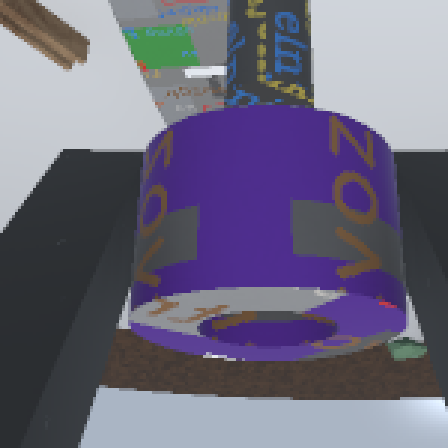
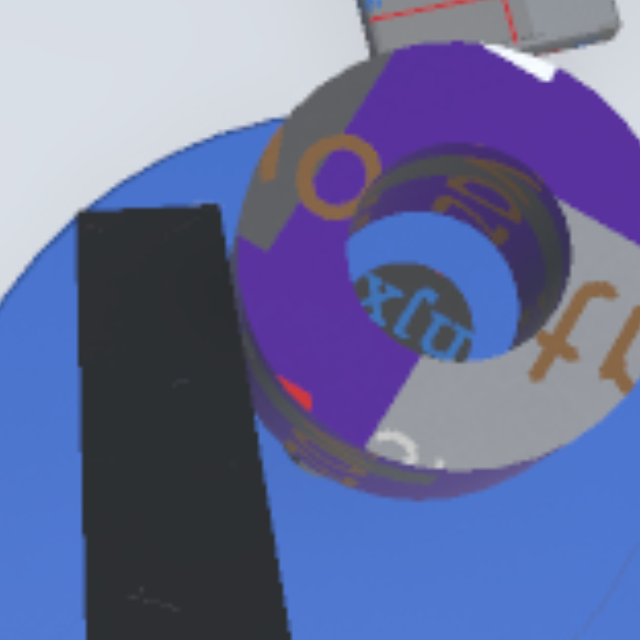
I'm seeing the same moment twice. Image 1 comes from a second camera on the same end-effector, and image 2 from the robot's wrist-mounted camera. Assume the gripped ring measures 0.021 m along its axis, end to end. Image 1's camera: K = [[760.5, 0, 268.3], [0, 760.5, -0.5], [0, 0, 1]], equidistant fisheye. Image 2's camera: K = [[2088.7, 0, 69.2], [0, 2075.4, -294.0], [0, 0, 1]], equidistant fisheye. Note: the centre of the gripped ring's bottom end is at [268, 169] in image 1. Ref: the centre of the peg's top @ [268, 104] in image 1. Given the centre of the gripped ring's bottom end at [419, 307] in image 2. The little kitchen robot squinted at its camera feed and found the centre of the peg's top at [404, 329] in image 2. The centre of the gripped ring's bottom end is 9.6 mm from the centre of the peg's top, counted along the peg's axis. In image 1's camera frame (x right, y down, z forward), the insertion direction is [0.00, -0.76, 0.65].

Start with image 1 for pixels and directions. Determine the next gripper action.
It's lined up and straight, so slide it straight on.
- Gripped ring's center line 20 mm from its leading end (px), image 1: [268, 323]
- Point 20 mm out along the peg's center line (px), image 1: [268, 246]
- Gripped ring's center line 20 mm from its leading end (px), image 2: [458, 253]
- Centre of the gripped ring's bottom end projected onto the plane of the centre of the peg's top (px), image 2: [404, 329]
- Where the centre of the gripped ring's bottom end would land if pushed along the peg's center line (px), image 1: [268, 104]
